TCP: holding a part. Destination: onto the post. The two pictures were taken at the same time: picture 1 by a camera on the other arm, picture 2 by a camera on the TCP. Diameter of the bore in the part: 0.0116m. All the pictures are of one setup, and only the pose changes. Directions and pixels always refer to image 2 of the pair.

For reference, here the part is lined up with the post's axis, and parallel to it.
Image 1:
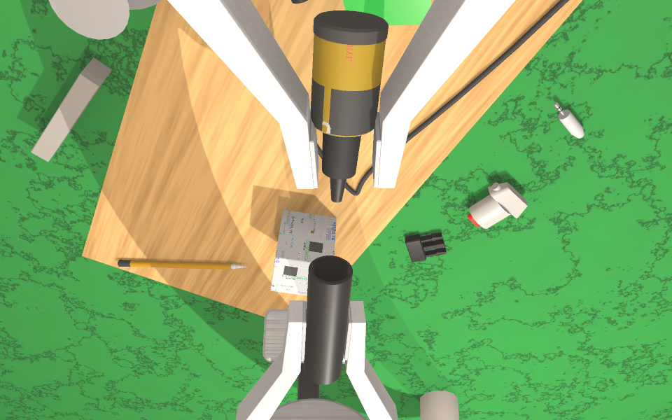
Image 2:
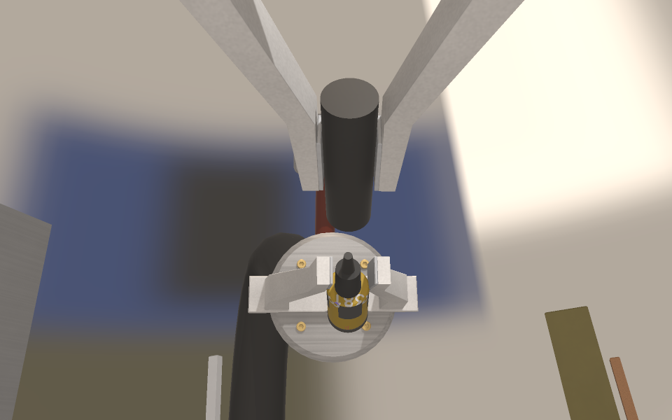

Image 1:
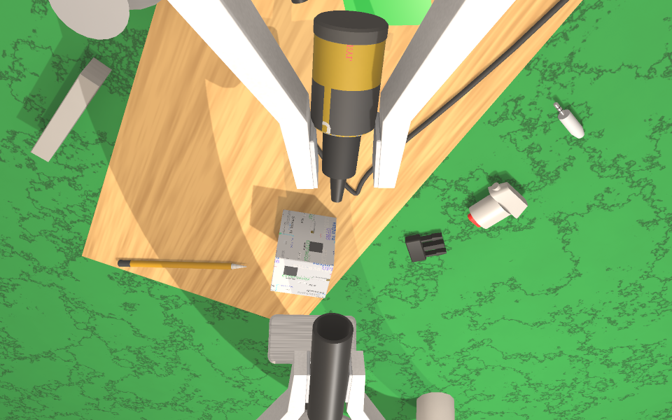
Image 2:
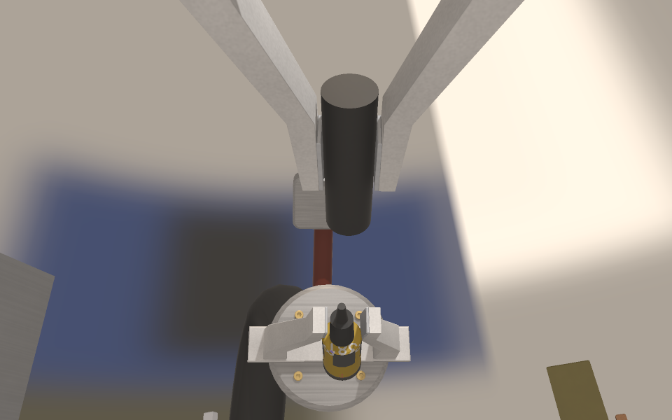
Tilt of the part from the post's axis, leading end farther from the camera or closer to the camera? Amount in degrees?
0.0°
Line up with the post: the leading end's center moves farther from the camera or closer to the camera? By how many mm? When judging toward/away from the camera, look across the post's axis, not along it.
closer, 0.8 mm
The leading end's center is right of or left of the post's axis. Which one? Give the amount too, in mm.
right, 2.3 mm
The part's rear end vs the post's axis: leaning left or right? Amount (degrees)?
0.0°
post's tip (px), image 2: [341, 306]
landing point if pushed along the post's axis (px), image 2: [347, 304]
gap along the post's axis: 50.4 mm

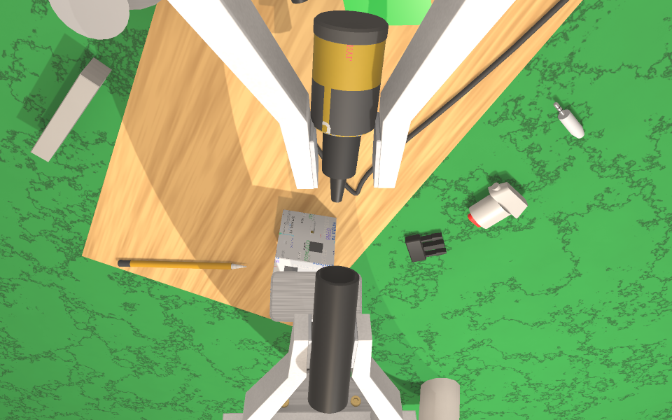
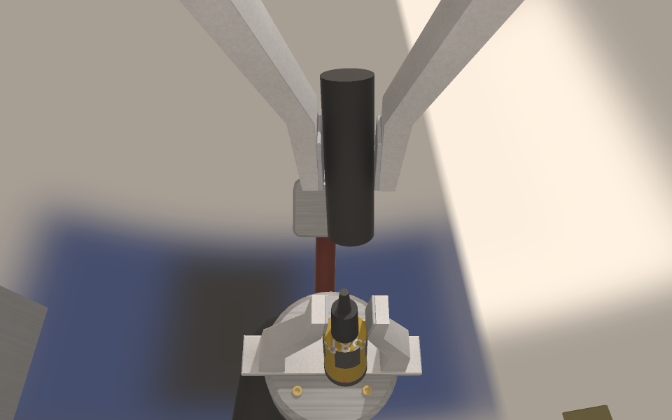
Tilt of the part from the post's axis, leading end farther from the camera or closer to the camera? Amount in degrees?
closer, 15.3°
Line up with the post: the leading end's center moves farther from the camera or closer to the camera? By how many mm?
farther, 0.4 mm
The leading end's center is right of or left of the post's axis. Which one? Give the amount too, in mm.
right, 2.3 mm
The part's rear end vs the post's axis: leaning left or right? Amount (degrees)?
left, 0.7°
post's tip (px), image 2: [344, 292]
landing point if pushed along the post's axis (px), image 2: [351, 292]
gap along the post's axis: 28.1 mm

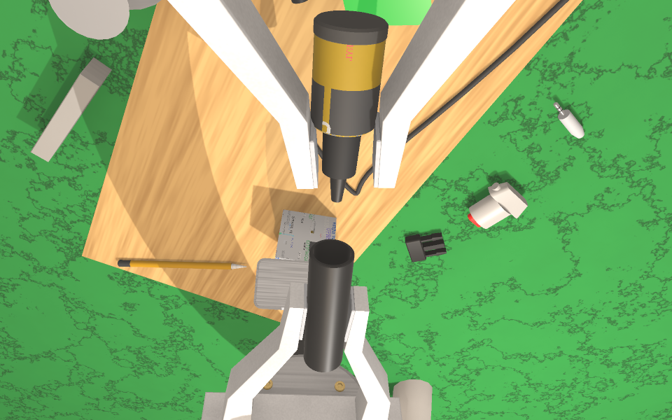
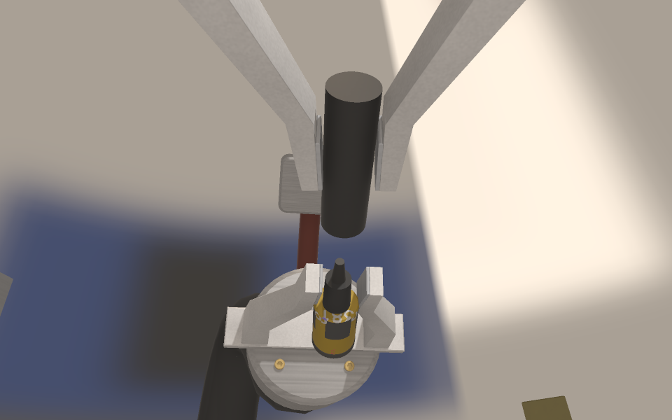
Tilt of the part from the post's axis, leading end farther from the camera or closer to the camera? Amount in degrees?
0.0°
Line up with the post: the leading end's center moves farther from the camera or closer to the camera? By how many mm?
farther, 0.3 mm
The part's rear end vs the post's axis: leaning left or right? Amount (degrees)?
left, 0.2°
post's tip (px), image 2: [339, 261]
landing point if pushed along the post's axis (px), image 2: [339, 262]
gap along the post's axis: 19.3 mm

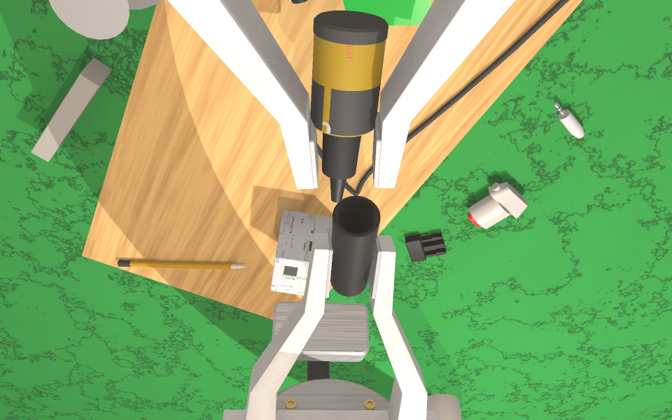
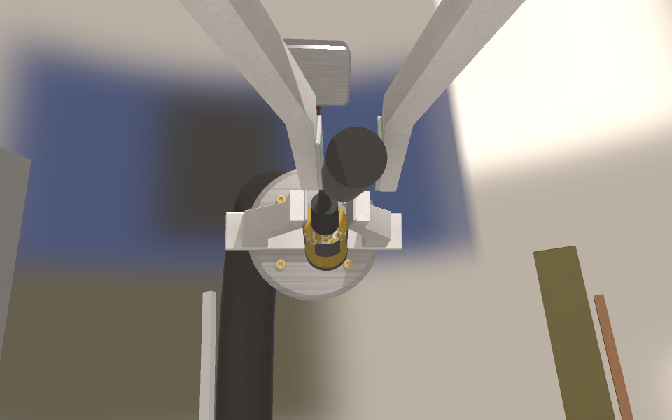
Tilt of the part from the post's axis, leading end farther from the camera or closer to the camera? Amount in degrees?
farther, 25.8°
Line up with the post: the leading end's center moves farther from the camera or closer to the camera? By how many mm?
closer, 0.5 mm
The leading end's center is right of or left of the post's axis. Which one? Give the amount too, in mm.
right, 6.1 mm
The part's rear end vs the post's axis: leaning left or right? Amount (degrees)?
right, 2.7°
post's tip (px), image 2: [323, 189]
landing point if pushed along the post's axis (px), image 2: [342, 187]
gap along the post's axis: 4.8 mm
